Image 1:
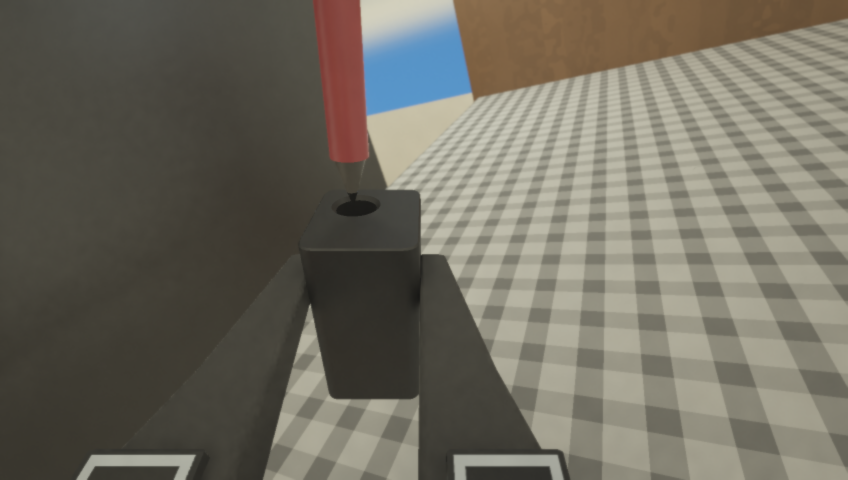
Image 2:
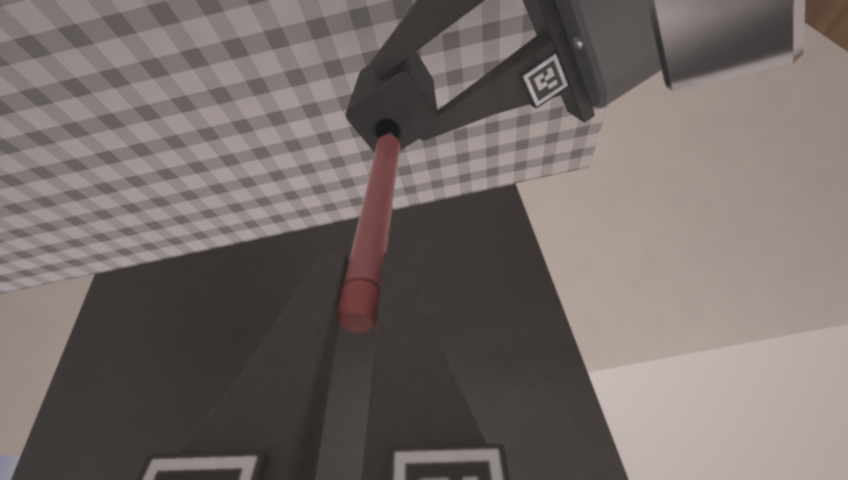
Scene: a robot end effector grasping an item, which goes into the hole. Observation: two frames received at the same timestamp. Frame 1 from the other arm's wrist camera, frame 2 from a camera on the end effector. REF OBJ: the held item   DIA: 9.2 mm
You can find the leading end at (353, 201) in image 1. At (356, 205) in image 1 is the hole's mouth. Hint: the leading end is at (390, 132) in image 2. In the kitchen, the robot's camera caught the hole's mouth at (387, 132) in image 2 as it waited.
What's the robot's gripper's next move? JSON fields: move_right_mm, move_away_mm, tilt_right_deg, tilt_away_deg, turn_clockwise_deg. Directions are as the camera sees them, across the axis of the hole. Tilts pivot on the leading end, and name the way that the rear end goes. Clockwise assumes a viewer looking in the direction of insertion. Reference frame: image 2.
{"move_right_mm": -1.6, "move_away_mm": 1.0, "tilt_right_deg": 2, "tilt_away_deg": 0, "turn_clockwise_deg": 0}
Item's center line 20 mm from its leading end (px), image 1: (346, 121)
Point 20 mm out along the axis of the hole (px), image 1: (348, 128)
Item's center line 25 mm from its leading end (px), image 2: (385, 162)
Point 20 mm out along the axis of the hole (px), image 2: (384, 155)
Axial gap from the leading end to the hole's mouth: 0.18 cm
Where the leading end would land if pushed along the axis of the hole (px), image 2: (391, 130)
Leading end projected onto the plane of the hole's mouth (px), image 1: (353, 208)
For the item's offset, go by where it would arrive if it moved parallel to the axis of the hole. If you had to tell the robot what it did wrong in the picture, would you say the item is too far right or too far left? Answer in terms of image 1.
I'd say it's too far left.
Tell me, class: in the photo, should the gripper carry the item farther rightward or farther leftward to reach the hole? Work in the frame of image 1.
It should carry it farther rightward.
